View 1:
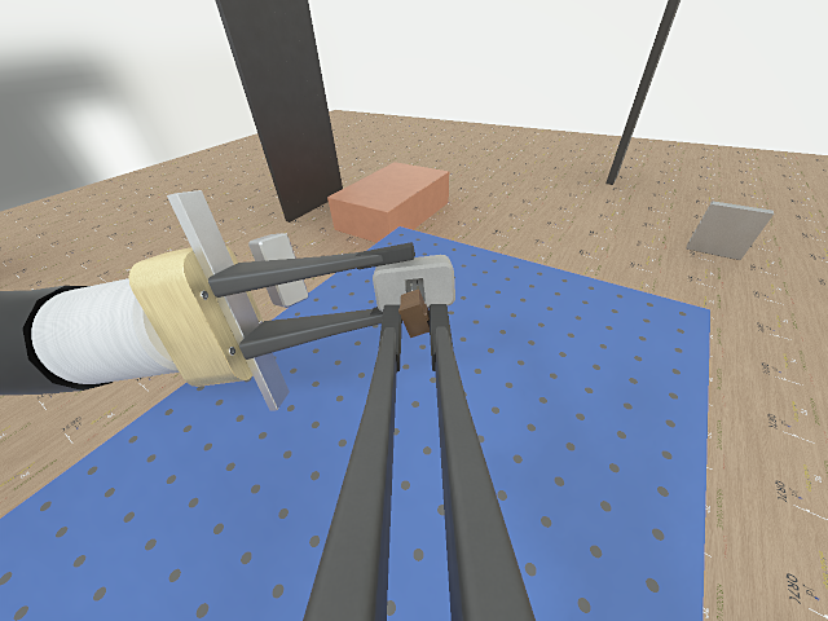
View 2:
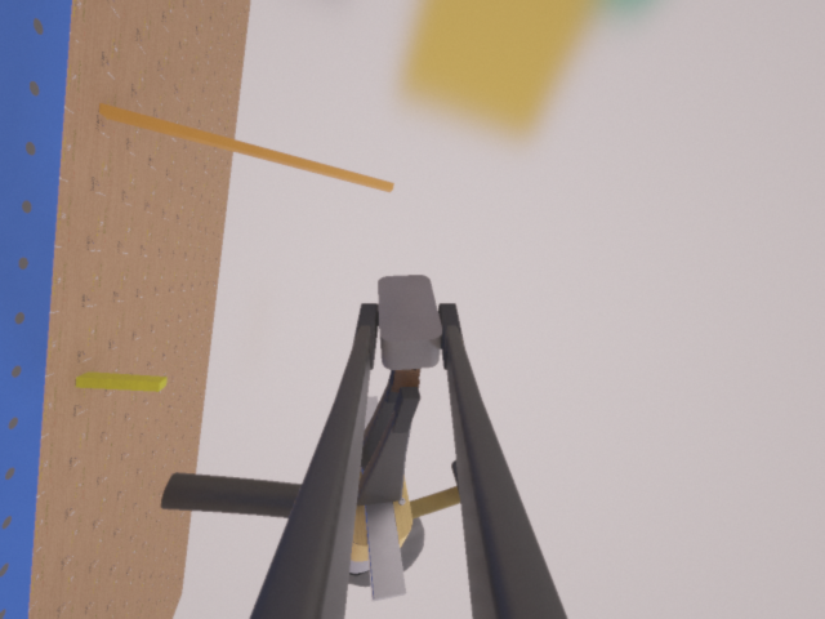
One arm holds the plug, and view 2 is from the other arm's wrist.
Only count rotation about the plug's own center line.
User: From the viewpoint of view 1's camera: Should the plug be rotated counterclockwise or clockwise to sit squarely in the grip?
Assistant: clockwise
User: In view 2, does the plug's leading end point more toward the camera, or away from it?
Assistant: toward
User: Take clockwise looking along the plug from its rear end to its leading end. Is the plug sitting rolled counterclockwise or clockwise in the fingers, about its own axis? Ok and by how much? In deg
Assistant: counterclockwise, 20 degrees
